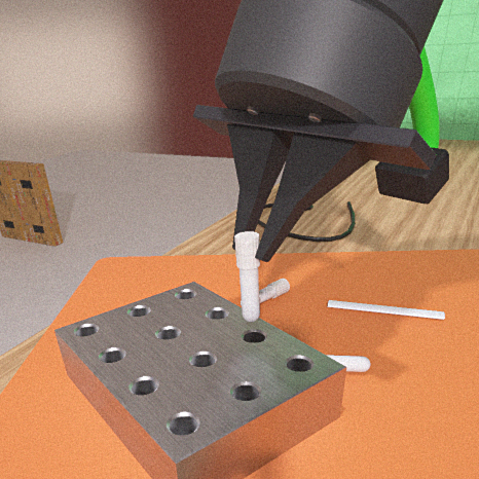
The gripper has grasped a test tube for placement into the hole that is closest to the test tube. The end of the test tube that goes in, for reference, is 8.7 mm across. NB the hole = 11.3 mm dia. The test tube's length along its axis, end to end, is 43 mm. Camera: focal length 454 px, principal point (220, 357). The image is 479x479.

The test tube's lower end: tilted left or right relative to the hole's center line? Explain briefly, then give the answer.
Lower end at (251, 320)
30 mm back along its center line: (248, 263)
If it were straight, that would be at (250, 263)
The difference has a component of 2.5 px left
At about 2.17 px/mm, that's 2.5 / 2.17 = 1.2 mm
Its top leans asin(1.2 / 30) = 2° that way, so its lower end points right
Final answer: Right
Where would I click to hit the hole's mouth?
(254, 336)
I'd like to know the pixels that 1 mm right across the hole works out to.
2.0
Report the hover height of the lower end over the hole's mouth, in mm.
9.1 mm
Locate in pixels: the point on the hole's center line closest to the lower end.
(254, 320)
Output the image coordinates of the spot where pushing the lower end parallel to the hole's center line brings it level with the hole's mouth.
(251, 336)
